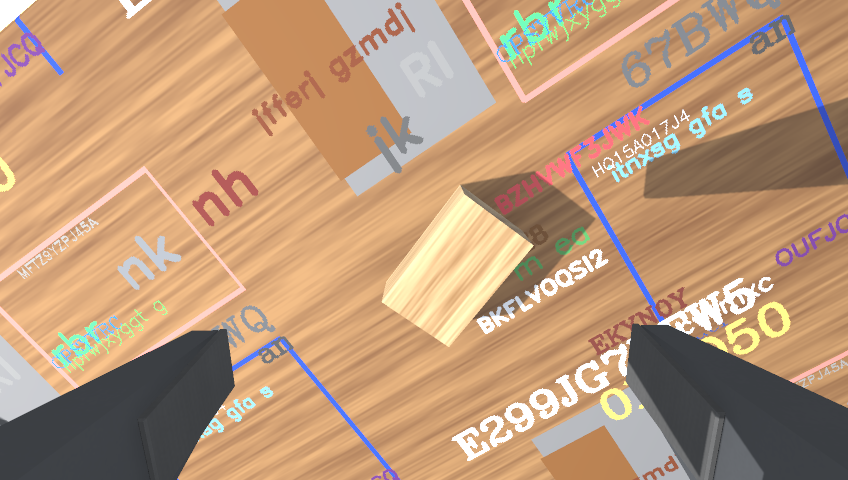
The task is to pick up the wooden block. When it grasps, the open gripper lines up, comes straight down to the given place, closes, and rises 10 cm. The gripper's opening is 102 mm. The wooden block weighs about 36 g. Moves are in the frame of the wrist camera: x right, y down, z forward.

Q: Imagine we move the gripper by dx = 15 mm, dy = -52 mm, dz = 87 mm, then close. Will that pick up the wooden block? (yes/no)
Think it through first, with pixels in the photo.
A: Open fingertips: (346, 190) and (577, 186)
Their height above the table: 16 mm
Way in: clear.
The fingers overlap it by 10 mm from their tips.
They meet a corner or a slope.
That's too steep for friction to hold.
Answer: no
